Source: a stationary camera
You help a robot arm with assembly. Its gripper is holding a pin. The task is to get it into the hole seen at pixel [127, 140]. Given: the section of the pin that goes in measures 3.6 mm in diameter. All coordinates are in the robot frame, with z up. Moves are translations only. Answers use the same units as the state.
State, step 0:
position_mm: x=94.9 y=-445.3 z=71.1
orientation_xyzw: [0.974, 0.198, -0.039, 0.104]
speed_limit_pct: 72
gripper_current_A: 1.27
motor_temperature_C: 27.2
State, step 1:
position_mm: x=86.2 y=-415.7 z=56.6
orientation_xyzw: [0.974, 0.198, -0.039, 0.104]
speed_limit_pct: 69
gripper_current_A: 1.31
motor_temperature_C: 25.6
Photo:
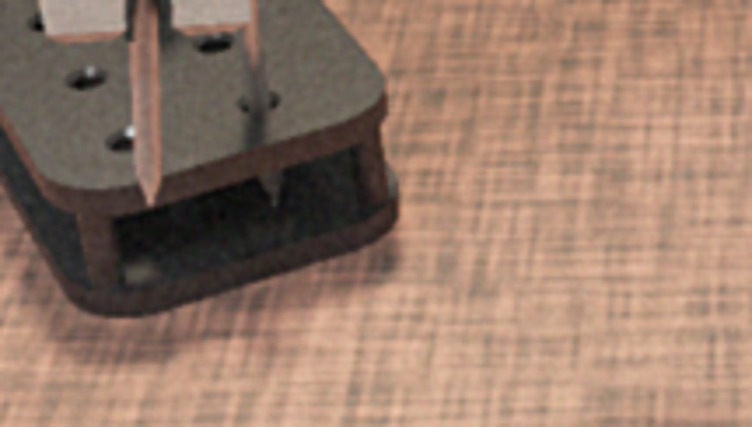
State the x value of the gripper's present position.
86.2

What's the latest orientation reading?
[0.974, 0.198, -0.039, 0.104]

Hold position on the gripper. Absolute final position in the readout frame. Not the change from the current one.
x=86.2 y=-415.7 z=56.6

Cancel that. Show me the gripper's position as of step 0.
x=94.9 y=-445.3 z=71.1

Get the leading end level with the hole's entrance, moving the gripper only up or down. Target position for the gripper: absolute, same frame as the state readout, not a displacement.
x=86.2 y=-415.7 z=50.4
